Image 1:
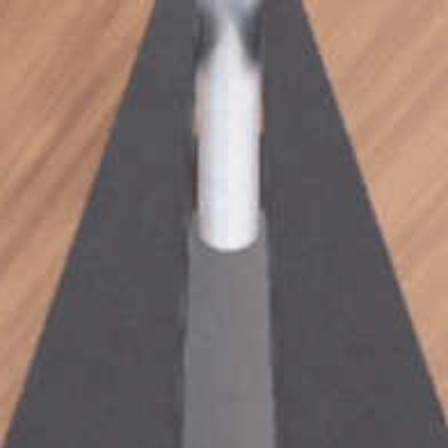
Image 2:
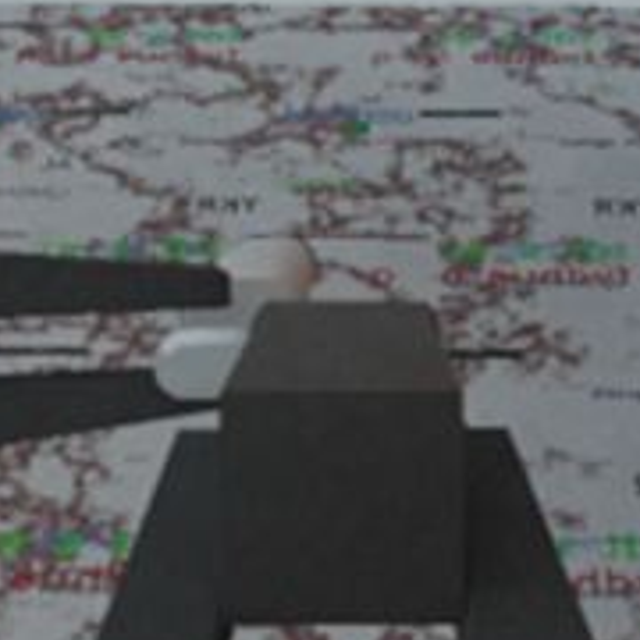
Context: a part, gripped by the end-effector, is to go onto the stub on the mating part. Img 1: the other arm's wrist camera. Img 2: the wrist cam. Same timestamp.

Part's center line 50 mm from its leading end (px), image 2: x=343, y=448
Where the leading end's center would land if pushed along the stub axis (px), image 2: x=345, y=362

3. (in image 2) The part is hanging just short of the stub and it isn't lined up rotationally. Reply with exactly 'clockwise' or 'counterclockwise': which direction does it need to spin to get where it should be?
counterclockwise

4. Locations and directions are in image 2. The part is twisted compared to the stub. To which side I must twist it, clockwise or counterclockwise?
Counterclockwise
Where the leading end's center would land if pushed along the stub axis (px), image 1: x=226, y=161
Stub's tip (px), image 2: x=210, y=364

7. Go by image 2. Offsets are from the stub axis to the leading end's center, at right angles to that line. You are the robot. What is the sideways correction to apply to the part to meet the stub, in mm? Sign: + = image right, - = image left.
-12.8 mm

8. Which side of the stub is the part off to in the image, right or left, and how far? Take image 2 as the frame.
Right, 12.8 mm

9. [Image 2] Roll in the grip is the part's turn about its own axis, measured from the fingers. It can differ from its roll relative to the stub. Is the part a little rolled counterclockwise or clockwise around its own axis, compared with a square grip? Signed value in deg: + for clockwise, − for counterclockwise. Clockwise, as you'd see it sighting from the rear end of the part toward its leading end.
0
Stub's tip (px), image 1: x=228, y=226
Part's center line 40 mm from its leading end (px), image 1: x=226, y=408

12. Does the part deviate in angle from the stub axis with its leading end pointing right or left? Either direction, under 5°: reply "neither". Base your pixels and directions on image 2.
neither
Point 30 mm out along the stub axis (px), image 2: x=182, y=408
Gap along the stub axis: 1.3 mm
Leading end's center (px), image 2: x=345, y=363
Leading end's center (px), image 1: x=226, y=169
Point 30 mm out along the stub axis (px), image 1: x=228, y=419

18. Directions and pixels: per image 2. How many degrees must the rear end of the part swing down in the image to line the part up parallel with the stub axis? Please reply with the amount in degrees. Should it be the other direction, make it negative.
0

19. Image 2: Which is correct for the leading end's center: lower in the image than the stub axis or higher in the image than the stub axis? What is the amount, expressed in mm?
Higher, 0.3 mm
